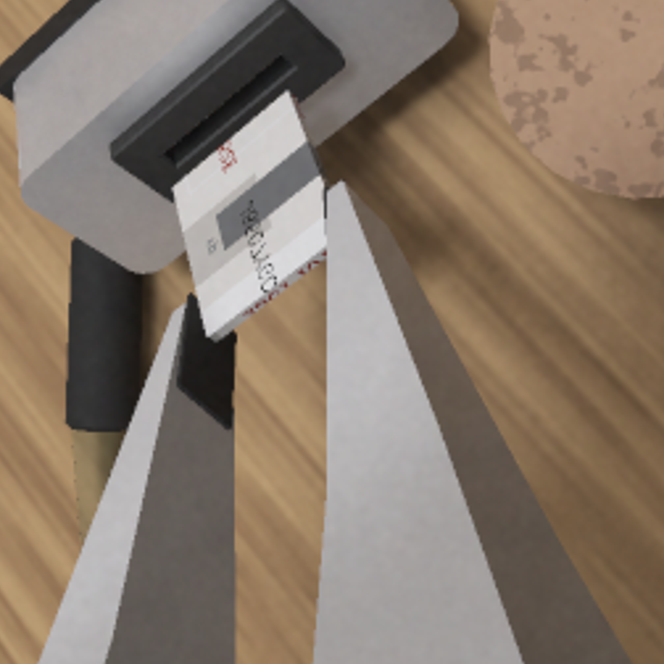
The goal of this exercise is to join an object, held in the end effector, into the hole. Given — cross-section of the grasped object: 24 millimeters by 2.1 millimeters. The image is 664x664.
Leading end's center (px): (233,142)
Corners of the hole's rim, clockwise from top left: (163,156), (281,56), (294,68), (177,165)
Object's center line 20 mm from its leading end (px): (259,229)
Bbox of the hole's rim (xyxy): [163, 56, 294, 165]
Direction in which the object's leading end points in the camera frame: [-0.21, -0.67, 0.71]

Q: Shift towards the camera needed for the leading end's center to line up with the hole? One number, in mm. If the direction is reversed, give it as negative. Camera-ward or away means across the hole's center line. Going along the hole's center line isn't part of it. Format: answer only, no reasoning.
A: 0.9

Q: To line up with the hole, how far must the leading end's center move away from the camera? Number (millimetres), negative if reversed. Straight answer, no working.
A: -0.9

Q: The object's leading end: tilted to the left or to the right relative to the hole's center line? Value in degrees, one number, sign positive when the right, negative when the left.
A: 0

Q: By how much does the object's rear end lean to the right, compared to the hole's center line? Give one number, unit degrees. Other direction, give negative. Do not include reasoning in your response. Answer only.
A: 0
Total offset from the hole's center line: 1.1 mm
